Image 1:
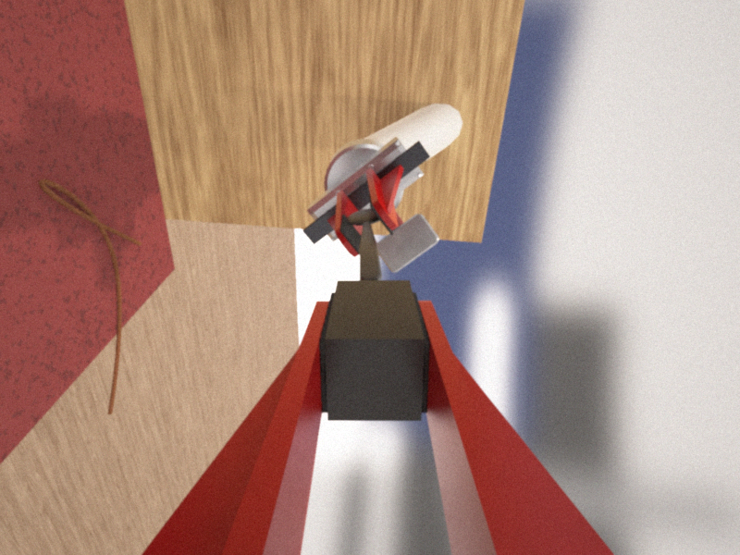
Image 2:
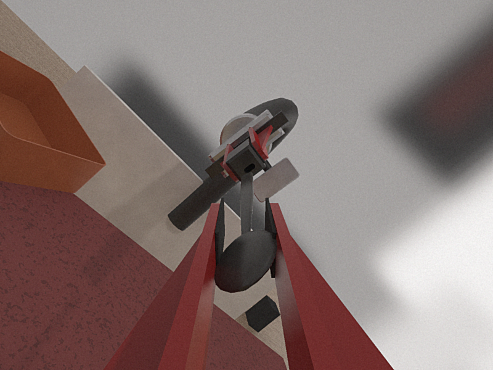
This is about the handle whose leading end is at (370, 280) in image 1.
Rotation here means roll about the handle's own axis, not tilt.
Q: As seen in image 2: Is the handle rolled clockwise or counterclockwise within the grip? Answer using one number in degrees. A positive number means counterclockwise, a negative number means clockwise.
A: 28
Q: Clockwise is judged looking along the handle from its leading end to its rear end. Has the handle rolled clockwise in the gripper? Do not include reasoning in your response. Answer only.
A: yes
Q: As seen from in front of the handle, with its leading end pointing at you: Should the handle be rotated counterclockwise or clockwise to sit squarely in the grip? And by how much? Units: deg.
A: counterclockwise, 28 degrees
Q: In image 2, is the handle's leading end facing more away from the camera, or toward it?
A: away
